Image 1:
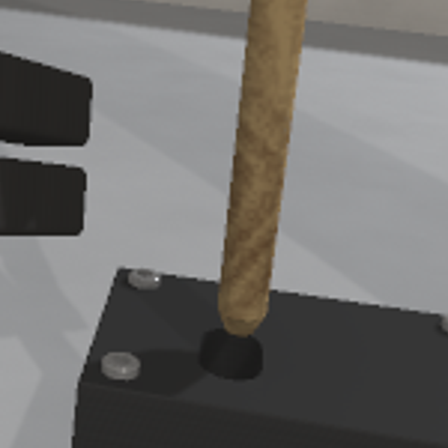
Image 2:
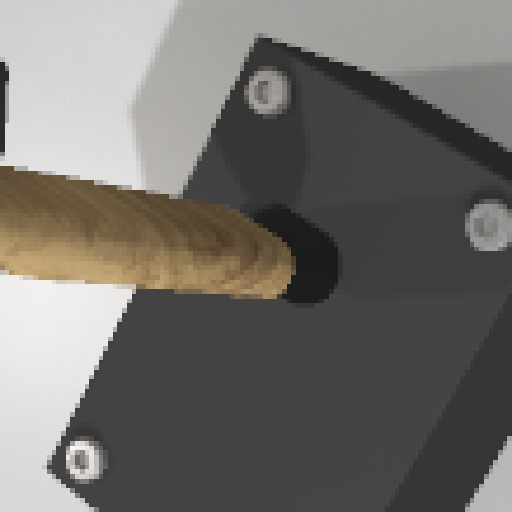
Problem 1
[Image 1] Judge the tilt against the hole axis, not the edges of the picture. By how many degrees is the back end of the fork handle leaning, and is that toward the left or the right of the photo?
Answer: 2°, toward the left.

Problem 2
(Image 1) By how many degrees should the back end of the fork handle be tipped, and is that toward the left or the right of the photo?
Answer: 2°, toward the right.
